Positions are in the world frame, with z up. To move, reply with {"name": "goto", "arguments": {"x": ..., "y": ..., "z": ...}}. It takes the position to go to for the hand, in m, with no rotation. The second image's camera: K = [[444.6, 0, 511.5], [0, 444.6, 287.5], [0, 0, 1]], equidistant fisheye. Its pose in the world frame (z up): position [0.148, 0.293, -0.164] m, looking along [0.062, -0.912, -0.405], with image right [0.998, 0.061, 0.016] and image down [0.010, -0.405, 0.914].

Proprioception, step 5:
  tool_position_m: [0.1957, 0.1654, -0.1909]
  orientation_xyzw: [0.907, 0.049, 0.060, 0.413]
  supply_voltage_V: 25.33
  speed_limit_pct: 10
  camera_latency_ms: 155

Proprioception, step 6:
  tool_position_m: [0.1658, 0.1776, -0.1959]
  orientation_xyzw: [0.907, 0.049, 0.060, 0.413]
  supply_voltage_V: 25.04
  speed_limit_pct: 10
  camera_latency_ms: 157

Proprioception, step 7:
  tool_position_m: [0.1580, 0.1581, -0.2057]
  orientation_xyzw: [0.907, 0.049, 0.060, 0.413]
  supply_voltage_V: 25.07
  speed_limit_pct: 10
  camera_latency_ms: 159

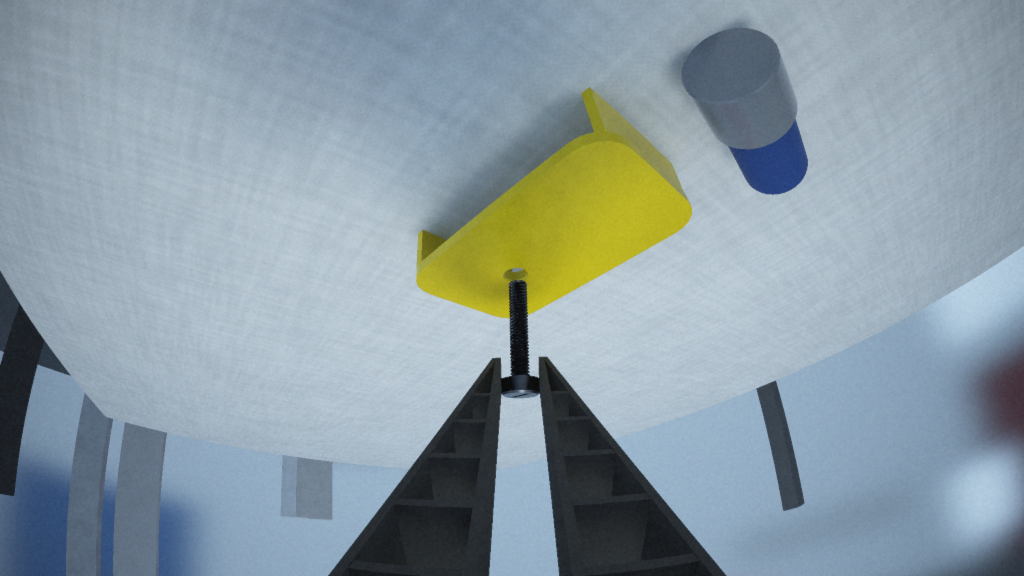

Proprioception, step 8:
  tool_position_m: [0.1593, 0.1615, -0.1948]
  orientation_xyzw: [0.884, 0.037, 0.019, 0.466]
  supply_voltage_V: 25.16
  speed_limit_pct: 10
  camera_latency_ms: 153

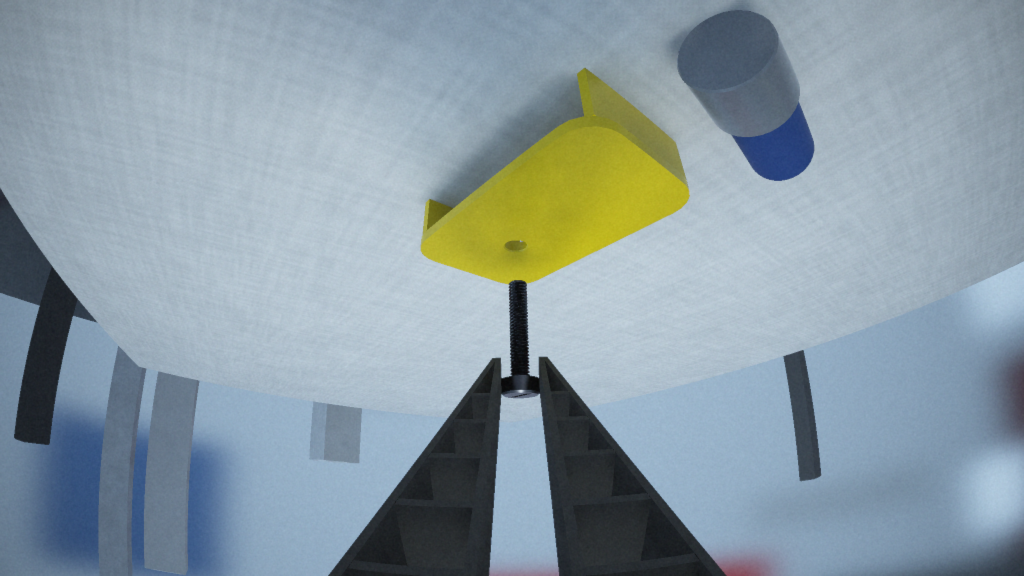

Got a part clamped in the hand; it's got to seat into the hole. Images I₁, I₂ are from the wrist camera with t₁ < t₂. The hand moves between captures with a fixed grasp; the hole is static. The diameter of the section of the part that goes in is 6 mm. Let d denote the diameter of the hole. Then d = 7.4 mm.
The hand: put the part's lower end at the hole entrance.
{"name": "goto", "arguments": {"x": 0.1590, "y": 0.1610, "z": -0.2086}}
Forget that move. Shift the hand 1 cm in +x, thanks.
{"name": "goto", "arguments": {"x": 0.1693, "y": 0.1615, "z": -0.1948}}
